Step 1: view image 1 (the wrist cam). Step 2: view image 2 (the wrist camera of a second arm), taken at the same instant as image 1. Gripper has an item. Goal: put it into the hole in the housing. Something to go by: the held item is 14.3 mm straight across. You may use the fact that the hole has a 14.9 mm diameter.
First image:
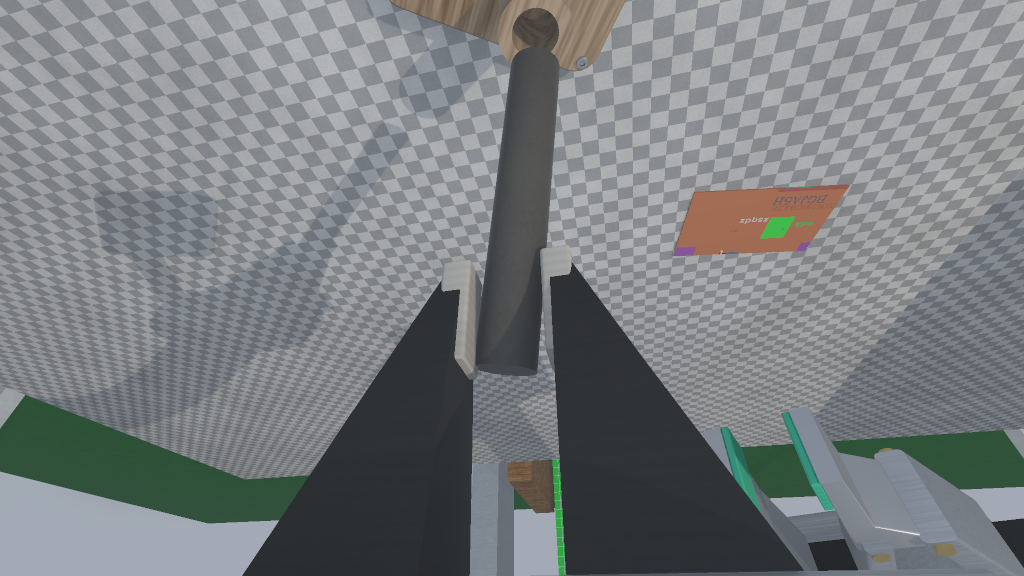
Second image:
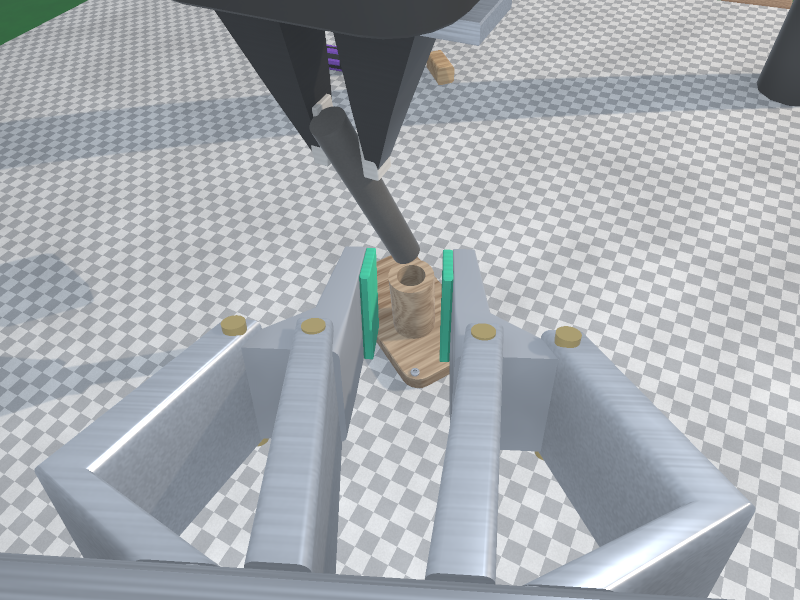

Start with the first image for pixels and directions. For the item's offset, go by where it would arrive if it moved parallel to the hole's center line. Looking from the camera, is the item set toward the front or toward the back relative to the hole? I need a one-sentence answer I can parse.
It is set toward the back.
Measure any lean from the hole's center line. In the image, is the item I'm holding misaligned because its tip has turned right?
Yes
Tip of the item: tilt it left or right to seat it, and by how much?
Left by 8°
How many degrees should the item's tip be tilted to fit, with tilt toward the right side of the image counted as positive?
-8°
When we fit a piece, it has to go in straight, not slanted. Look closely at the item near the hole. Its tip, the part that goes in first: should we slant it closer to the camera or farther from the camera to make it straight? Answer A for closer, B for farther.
B
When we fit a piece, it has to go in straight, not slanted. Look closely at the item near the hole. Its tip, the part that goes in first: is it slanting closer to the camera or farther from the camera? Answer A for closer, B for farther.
A
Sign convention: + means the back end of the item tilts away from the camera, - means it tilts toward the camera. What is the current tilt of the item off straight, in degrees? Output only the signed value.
+17
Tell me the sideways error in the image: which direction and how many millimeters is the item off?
Left, 1 mm
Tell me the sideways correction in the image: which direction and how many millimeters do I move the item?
Right, 1 mm
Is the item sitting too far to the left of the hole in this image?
Yes
